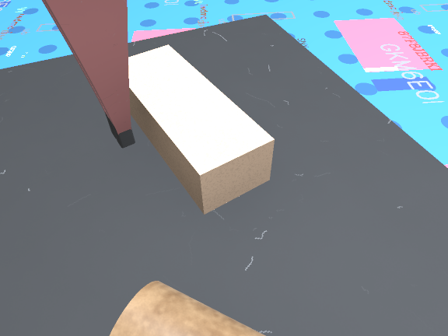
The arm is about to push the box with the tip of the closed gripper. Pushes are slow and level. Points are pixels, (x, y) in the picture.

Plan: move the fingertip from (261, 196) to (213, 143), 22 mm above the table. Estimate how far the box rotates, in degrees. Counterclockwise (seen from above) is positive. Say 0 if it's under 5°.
0
